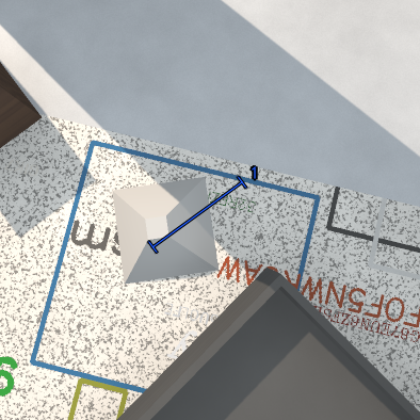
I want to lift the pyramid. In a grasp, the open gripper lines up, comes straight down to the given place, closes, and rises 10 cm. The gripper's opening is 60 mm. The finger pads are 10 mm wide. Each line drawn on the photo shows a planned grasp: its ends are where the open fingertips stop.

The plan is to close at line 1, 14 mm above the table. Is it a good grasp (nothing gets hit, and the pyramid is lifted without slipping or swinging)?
No
